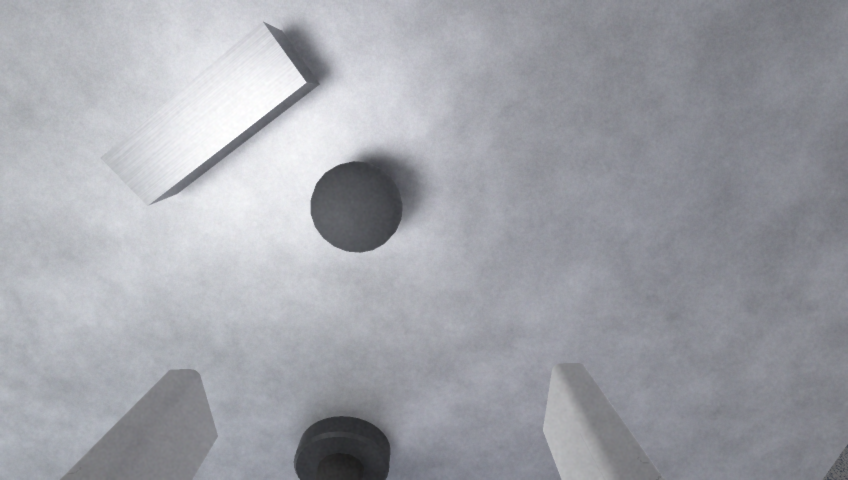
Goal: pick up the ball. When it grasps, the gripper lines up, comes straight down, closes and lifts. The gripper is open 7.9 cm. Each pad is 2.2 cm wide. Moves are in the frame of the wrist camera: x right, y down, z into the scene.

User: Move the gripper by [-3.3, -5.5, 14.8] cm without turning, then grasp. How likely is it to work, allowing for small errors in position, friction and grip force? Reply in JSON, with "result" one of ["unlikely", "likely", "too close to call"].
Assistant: {"result": "likely"}

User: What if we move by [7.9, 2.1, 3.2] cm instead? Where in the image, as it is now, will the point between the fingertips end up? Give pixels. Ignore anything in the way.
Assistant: [634, 424]
